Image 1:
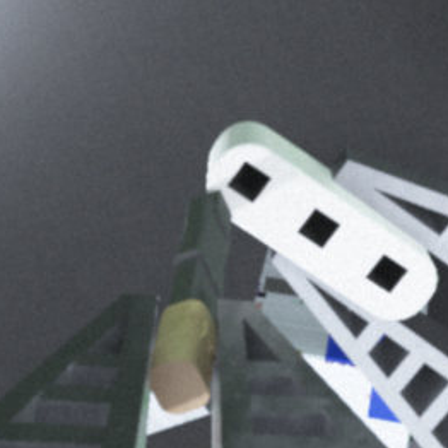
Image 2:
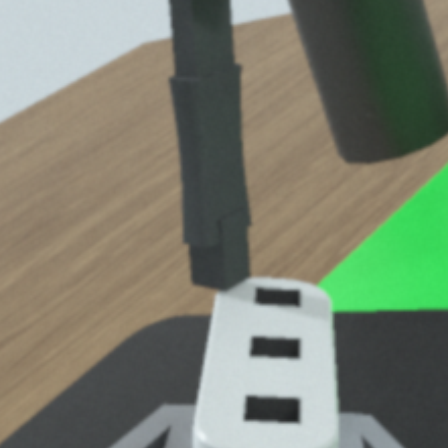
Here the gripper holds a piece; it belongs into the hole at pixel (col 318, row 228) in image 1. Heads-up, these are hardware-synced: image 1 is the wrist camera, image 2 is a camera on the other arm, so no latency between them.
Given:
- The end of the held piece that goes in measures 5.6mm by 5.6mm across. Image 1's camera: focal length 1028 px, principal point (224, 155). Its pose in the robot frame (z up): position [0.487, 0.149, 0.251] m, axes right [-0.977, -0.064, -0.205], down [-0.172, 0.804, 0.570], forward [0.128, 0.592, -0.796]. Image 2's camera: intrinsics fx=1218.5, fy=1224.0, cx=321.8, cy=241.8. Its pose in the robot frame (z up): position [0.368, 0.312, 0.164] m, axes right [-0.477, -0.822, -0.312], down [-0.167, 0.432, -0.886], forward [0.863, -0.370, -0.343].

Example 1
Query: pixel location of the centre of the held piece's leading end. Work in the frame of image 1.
(212, 206)
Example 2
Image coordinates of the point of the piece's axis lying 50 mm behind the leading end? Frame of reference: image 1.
(183, 360)
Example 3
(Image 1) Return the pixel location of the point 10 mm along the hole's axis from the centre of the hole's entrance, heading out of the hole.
(323, 249)
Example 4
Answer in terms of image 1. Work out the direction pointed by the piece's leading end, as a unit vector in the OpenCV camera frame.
[0.07, -0.37, 0.93]
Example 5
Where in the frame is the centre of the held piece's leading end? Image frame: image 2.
(221, 281)
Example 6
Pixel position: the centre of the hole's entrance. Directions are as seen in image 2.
(275, 347)
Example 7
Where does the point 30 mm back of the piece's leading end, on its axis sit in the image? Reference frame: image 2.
(204, 53)
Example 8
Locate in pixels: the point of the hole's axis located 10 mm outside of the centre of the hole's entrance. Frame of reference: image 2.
(280, 267)
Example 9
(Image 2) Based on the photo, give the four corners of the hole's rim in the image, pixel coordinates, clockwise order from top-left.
(251, 335), (300, 338), (300, 359), (249, 356)
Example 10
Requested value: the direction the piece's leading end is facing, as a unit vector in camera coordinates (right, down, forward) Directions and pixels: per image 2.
[0.04, 0.94, 0.34]
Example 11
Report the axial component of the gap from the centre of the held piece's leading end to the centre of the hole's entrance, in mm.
0.5 mm
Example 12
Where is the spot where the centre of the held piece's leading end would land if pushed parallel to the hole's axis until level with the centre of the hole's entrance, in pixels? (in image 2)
(221, 285)
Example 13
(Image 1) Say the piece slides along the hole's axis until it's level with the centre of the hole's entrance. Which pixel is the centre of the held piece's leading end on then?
(212, 205)
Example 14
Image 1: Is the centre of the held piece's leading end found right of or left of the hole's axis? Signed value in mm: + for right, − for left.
-18.9
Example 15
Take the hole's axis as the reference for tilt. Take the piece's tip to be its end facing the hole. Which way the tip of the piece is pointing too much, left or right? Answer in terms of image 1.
It points too much to the right.
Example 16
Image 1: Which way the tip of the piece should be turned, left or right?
It should be turned to the left.
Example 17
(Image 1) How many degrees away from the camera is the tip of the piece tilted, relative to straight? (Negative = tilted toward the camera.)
-5°
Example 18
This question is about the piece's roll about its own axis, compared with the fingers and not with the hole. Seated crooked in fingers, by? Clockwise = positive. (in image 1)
-27°
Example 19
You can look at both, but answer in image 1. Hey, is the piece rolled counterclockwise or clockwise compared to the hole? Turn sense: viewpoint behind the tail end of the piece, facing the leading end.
Clockwise
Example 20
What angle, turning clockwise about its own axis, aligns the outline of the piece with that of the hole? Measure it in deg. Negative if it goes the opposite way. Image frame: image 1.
-32
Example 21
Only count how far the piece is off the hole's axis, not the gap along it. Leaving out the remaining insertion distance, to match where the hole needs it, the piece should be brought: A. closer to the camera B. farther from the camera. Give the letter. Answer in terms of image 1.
B
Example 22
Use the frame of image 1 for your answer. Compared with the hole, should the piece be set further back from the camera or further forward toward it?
Further back
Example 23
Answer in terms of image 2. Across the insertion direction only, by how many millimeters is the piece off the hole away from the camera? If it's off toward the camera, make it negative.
+18.6 mm
